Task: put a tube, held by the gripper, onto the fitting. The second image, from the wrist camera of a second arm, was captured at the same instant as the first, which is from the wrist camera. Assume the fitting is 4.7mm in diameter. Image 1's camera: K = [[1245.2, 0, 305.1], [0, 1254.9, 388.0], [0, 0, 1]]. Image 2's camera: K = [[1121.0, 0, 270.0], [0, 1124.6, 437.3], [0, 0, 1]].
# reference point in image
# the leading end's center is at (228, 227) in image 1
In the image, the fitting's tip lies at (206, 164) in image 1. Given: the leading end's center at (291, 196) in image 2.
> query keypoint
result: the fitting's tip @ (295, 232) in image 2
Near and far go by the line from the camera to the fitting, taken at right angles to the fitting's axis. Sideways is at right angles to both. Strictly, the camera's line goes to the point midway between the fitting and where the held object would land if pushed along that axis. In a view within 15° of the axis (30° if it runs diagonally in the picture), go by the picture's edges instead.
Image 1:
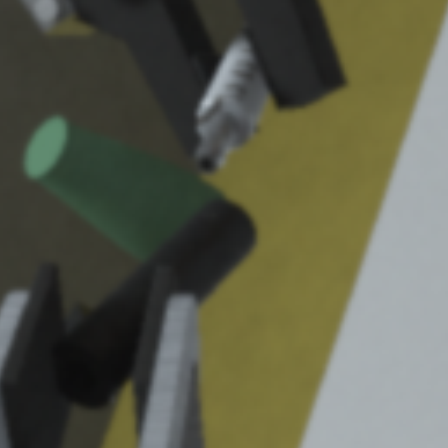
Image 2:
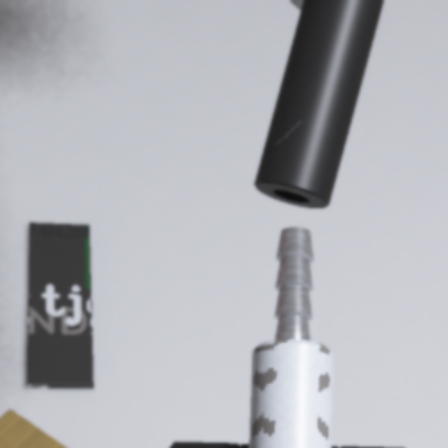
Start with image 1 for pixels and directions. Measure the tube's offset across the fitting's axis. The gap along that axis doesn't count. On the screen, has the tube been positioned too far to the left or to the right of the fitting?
It has been positioned too far to the right.
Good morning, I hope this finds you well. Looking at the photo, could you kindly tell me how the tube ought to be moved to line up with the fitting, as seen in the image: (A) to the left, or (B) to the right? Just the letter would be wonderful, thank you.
A
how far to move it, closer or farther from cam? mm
closer, 4 mm
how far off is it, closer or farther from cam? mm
farther, 4 mm
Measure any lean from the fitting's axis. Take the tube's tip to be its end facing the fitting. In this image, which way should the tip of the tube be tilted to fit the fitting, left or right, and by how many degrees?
Left, 14.6 degrees
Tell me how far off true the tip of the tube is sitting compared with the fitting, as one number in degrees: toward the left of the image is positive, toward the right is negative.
-14.6°
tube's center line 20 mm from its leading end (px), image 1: (164, 291)
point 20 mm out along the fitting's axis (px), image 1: (177, 228)
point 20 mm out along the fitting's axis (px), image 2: (299, 78)
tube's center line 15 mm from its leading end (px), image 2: (321, 85)
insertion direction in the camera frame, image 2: [-0.03, 0.99, -0.16]
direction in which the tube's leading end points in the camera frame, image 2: [-0.26, 0.97, -0.01]
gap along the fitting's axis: 8 mm
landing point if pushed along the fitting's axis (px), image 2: (289, 253)
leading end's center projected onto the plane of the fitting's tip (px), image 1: (238, 203)
